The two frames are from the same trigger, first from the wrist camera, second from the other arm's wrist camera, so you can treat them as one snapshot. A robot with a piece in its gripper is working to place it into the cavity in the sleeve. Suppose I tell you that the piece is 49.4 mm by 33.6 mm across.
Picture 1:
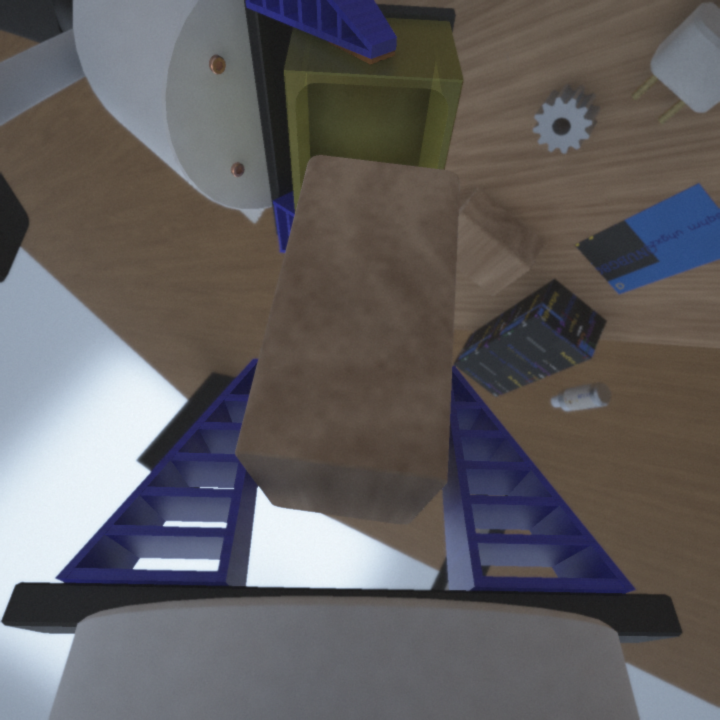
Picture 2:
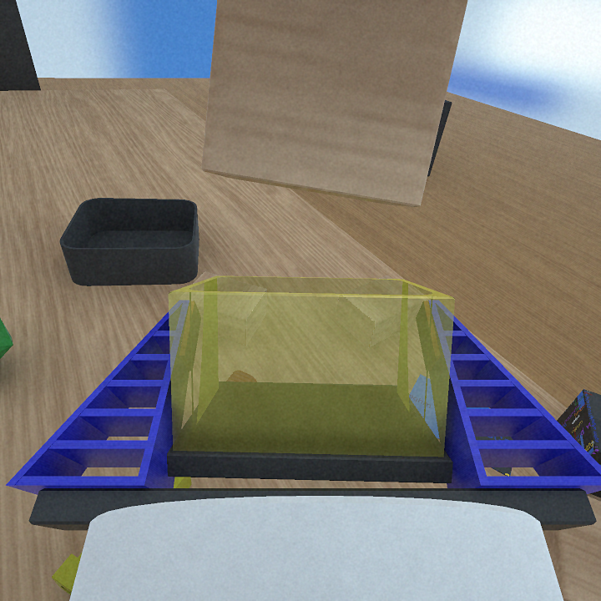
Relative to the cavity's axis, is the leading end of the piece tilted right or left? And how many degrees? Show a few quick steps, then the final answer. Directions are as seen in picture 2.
Leading end at (311, 190)
30 mm back along its center line: (332, 61)
If it were straight, that would be at (313, 64)
The difference has a component of 18.2 px right
At about 4.14 px/mm, that's 18.2 / 4.14 = 4.4 mm
Its back end leans asin(4.4 / 30) = 8° that way, so its leading end points left
Final answer: 8° left
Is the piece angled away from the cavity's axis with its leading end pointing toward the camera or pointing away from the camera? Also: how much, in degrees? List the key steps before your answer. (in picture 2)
If it were straight, the piece would be seen about 98° from end-on
It's seen about 91° from end-on
Its back end leans 98 - 91 = 7° toward the camera, so its leading end points away from the camera
Final answer: 7° away
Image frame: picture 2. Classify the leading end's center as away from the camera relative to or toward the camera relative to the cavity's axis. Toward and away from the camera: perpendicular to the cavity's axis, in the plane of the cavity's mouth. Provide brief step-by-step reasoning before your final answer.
Picture 2: leading end at (311, 190), cavity at (310, 284)
Picture 1: leading end at (376, 239), cavity at (367, 184)
Let g be the gap along the axis, d the offset away from picture 2's camera, and s the offset to the right in picture 2
s ≈ -0.2 mm
In picture 2 it looks 24.0 mm out along the axis: 1.0 g + 0.1 d = 24.0
In picture 1 it looks 2.6 mm across the axis (right is positive): 1.0 d - 0.07 s = 2.6
Solving: g = 23.7 mm, d = 2.6 mm
Final answer: away
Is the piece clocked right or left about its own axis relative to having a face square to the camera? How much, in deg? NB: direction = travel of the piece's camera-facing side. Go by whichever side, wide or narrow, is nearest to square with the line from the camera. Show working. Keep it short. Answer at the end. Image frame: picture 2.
Across its leading end, its midline runs from (215, 174) to (405, 206)
Square to the camera, that would run from (215, 174) to (405, 206)
So it's rolled about 0°
Final answer: 0°
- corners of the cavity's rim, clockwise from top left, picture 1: (293, 81), (452, 90), (419, 257), (304, 253)
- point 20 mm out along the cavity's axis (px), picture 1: (366, 230)
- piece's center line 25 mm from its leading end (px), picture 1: (365, 321)
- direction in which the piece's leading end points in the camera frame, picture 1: [0.13, -0.88, 0.45]
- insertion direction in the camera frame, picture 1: [0.01, -0.82, 0.57]
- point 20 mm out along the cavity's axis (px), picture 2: (311, 204)
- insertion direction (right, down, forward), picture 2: [-0.02, 0.99, 0.14]
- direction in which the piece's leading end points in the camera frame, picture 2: [-0.16, 0.96, 0.25]
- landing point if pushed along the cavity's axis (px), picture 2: (309, 283)
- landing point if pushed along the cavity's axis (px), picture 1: (375, 184)
